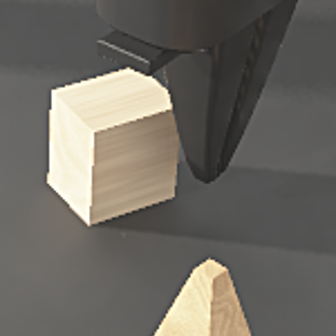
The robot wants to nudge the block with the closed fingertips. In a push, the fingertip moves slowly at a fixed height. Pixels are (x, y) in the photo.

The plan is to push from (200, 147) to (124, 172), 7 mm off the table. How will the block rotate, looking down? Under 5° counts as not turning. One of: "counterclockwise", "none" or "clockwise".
none
